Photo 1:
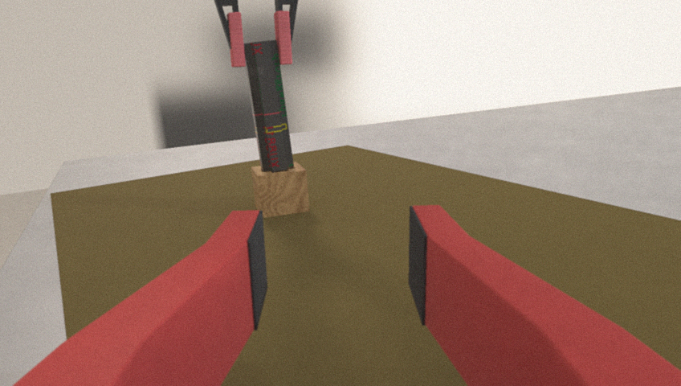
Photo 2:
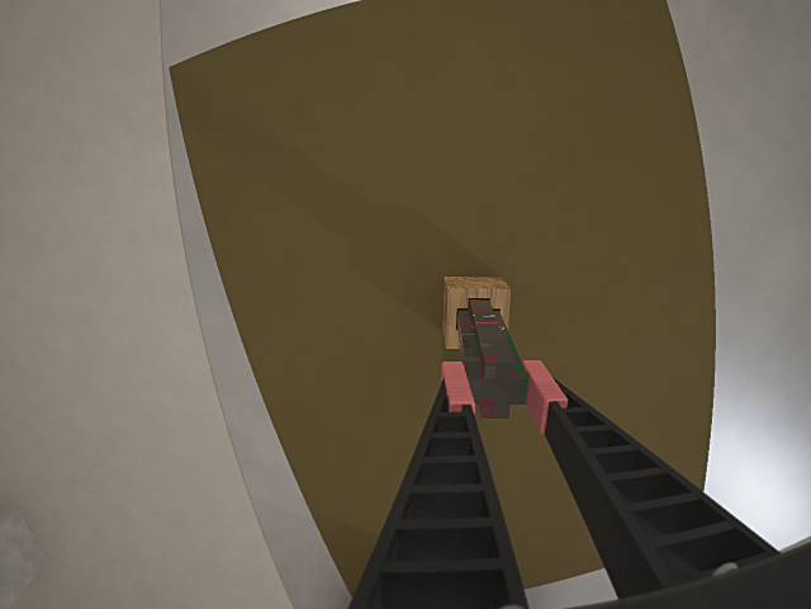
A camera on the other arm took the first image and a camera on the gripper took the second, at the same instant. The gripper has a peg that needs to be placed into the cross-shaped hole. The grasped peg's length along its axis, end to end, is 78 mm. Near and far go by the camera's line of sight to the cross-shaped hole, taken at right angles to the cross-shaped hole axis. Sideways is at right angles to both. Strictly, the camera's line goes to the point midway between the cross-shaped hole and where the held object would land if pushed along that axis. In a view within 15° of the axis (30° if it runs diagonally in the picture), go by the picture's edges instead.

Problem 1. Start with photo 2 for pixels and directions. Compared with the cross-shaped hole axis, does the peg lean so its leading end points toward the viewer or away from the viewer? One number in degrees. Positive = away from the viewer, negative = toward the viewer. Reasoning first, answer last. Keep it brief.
If it were straight, the peg would be seen about 19° from end-on
It's seen about 18° from end-on
Its rear end leans 19 - 18 = 1° toward the viewer, so its leading end points away from the viewer
Answer: 1

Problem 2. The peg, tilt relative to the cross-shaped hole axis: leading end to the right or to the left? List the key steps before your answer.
Leading end at (478, 319)
50 mm back along its center line: (488, 359)
If it were straight, that would be at (495, 359)
The difference has a component of 6.0 px to the left
At about 2.63 px/mm, that's 6.0 / 2.63 = 2.3 mm
Its rear end leans asin(2.3 / 50) = 3° that way, so its leading end points to the right
Answer: right

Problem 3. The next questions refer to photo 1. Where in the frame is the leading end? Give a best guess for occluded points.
(277, 167)

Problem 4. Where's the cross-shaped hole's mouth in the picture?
(277, 168)

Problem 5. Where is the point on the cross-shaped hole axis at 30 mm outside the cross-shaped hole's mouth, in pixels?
(273, 121)

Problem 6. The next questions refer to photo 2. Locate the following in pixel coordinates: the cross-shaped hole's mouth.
(478, 319)

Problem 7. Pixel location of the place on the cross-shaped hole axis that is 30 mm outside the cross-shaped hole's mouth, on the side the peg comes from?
(487, 340)

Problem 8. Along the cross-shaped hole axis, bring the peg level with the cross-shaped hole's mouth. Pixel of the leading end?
(478, 319)

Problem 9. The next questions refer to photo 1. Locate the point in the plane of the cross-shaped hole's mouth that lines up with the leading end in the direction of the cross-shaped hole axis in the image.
(277, 168)
